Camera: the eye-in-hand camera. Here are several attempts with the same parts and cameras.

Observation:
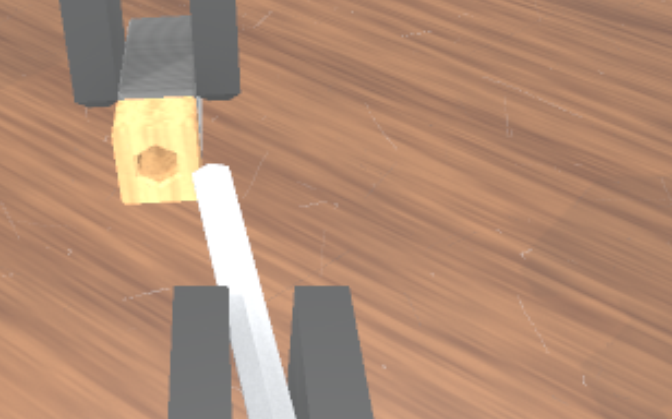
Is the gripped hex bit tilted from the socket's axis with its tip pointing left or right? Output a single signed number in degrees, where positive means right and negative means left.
-11.4

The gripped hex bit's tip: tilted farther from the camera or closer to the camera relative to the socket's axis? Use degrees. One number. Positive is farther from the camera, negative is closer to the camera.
-14.9
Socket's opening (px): [157, 166]
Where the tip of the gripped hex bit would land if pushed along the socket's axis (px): [210, 164]

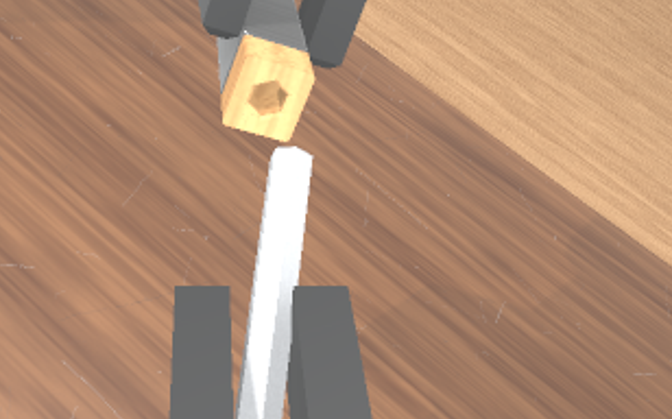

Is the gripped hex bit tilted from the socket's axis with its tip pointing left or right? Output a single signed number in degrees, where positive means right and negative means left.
15.3

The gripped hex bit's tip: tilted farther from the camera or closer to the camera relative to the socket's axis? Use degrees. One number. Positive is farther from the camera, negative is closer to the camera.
-29.4
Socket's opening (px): [268, 100]
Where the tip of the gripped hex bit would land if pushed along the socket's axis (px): [276, 75]

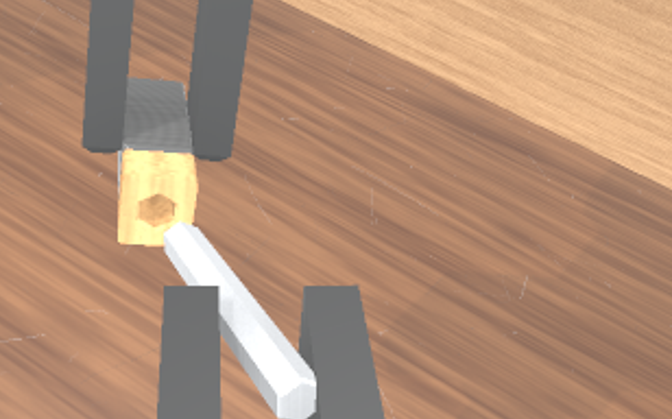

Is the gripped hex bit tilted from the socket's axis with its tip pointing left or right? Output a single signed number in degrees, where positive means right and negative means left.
-14.3

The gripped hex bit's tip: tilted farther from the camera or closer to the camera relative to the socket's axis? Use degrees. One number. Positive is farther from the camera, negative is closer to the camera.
10.1
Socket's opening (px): [157, 212]
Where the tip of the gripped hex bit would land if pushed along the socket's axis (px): [176, 200]

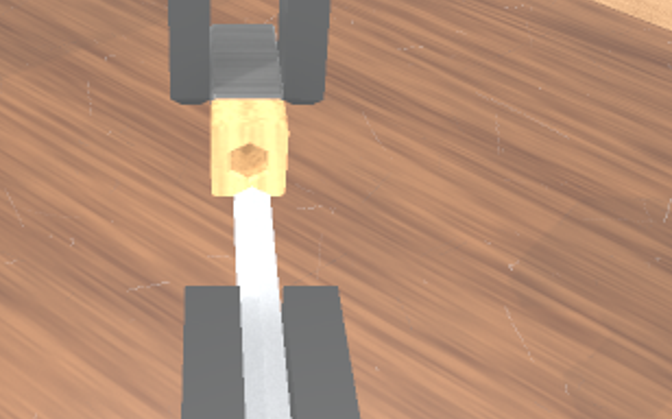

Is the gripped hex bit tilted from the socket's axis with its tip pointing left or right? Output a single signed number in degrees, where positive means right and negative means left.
0.0

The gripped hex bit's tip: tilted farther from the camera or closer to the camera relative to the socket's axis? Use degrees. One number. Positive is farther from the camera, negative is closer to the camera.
0.0
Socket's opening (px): [249, 162]
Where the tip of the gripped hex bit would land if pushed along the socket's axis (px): [249, 162]

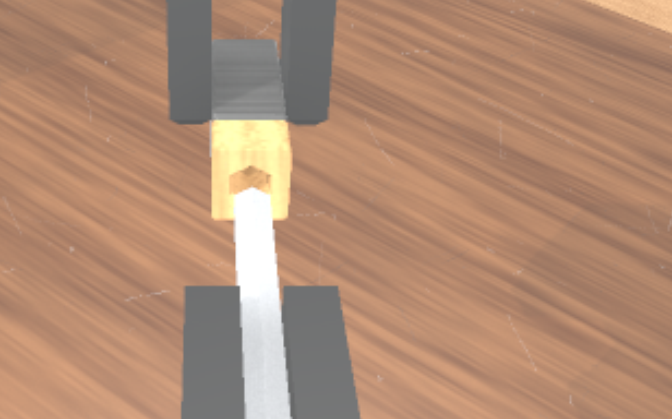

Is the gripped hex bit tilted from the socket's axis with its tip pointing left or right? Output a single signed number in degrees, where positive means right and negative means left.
0.0

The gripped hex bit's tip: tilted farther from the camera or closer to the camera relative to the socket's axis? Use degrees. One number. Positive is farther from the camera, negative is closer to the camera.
0.1
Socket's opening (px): [250, 186]
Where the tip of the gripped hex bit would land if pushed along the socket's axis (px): [250, 185]

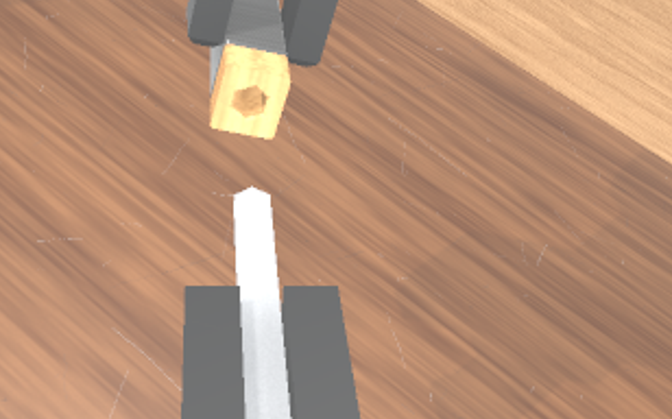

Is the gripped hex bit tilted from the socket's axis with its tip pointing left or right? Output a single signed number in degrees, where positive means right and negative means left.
0.0

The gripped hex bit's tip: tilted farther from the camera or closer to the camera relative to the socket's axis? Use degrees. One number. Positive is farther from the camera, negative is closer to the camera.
0.0
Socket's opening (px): [250, 103]
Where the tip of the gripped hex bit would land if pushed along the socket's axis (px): [244, 91]
